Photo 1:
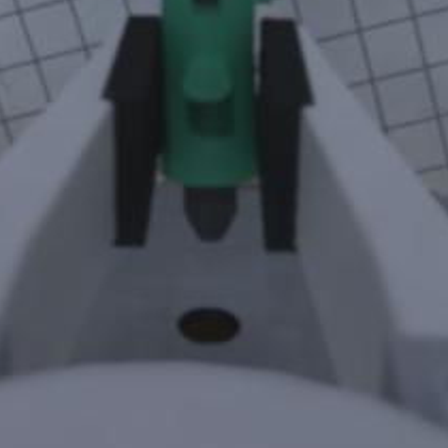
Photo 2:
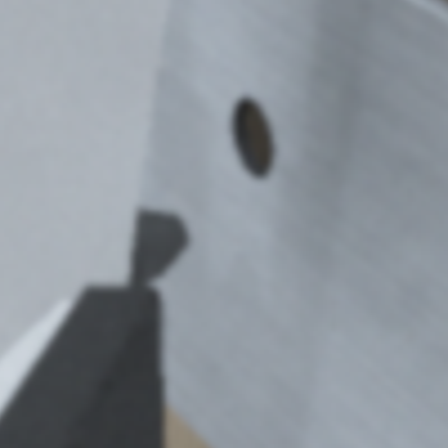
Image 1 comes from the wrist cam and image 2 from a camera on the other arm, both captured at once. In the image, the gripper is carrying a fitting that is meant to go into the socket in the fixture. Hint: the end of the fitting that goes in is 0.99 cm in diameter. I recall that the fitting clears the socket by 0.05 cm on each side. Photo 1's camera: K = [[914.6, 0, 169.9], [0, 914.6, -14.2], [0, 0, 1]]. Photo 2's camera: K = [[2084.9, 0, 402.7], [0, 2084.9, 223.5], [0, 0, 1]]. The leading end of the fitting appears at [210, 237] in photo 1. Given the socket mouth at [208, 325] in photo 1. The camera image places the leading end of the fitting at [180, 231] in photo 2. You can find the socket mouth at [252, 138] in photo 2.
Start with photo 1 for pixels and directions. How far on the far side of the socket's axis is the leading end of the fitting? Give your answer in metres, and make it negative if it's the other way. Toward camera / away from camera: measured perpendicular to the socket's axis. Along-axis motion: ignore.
0.0113
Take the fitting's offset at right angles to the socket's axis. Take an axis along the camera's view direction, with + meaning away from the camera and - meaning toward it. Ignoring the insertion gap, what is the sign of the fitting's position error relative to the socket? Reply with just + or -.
+
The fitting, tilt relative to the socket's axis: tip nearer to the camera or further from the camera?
nearer
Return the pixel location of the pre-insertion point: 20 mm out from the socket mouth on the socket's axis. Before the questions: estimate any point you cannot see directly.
[209, 220]
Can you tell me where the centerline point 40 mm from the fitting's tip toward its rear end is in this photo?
[207, 22]
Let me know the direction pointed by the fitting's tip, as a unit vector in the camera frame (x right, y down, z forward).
[0.02, 0.99, 0.14]
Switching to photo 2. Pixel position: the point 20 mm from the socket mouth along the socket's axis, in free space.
[117, 167]
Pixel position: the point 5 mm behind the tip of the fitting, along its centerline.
[147, 242]
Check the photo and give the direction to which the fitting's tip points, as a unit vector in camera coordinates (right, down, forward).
[0.81, -0.31, 0.50]
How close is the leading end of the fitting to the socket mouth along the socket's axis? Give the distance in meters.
0.0107 m
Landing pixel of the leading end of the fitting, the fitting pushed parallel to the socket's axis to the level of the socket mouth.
[250, 214]
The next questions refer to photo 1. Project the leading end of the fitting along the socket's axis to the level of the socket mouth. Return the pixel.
[210, 289]
